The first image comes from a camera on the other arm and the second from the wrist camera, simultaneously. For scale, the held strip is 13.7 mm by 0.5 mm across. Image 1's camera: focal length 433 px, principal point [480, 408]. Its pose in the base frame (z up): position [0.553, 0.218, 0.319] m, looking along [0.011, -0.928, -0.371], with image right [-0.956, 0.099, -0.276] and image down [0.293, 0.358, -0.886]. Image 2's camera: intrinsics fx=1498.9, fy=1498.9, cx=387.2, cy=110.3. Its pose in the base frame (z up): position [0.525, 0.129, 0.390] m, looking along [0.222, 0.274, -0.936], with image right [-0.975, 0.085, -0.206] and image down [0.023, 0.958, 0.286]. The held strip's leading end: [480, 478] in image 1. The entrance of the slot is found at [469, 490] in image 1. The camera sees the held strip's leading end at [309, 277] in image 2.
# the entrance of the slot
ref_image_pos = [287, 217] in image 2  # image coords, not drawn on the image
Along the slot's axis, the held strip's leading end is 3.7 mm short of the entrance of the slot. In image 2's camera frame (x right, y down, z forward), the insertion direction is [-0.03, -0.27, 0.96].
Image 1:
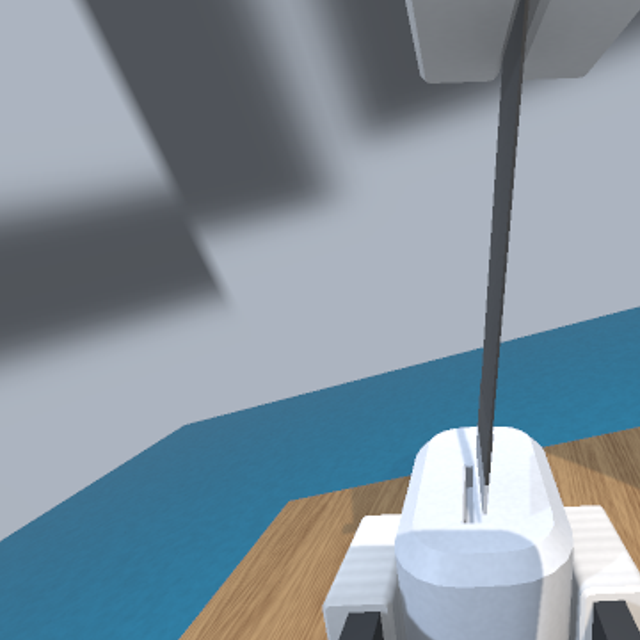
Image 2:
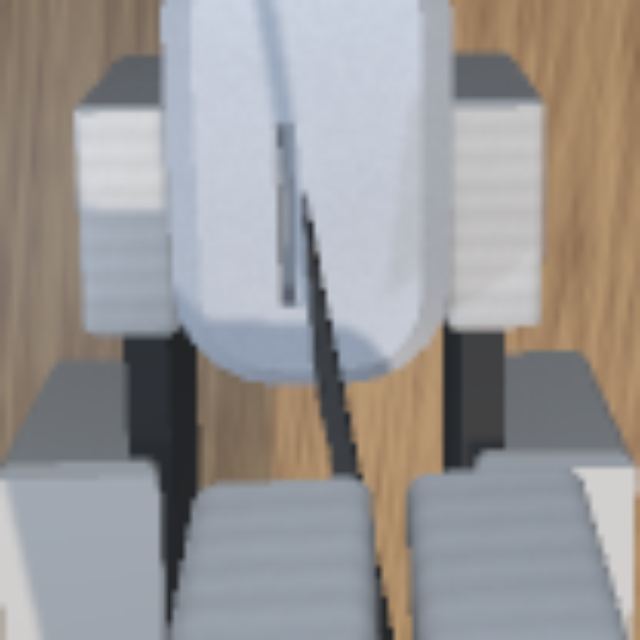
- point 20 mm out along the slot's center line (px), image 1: [460, 344]
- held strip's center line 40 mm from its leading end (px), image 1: [509, 86]
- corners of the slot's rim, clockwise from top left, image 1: [465, 464], [472, 464], [473, 521], [464, 522]
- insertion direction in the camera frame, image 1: [0.04, 0.93, 0.36]
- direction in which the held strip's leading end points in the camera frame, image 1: [-0.06, 0.89, 0.44]
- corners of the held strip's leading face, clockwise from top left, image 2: [300, 195], [306, 194], [317, 355], [311, 356]
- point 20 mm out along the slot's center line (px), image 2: [277, 325]
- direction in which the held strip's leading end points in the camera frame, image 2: [-0.13, -0.35, 0.93]
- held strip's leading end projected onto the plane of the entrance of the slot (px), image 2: [310, 258]
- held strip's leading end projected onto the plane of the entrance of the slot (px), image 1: [481, 503]

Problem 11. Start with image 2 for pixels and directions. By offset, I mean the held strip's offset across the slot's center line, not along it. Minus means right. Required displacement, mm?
2 mm

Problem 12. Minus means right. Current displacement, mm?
-2 mm

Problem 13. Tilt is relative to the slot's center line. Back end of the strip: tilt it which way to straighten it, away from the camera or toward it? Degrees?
Toward the camera, 5°

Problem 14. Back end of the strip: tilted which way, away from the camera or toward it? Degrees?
Away from the camera, 5°

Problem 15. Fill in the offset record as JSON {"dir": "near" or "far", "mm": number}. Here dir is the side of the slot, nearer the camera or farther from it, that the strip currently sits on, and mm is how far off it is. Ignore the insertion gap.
{"dir": "far", "mm": 3}

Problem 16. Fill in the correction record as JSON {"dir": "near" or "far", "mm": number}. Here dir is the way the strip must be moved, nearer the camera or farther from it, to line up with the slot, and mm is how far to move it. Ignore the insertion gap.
{"dir": "near", "mm": 3}

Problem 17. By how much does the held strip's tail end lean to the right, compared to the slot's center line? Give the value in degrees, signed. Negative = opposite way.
6

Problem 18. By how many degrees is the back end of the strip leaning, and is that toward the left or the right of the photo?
6°, toward the right.

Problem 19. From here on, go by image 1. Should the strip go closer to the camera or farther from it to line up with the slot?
Farther

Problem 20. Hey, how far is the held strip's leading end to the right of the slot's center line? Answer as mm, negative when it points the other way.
2

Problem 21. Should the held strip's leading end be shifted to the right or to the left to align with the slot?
left
